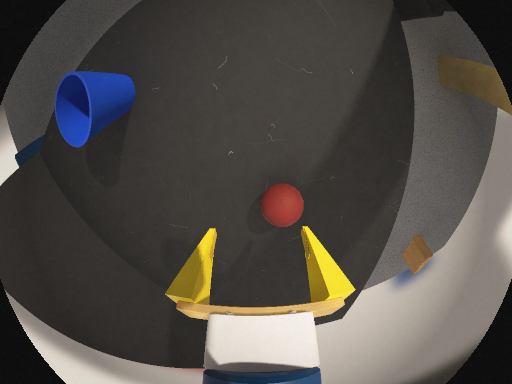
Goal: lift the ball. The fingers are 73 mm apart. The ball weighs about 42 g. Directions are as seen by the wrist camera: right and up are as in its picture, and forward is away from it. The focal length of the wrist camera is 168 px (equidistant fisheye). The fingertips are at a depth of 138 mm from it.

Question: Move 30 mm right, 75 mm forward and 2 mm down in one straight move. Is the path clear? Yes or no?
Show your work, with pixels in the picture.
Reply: Path of the gripper's tip: [258, 231] to [281, 219]
Height above the table: 83 mm to 24 mm
Nothing is in the way.
Answer: Yes
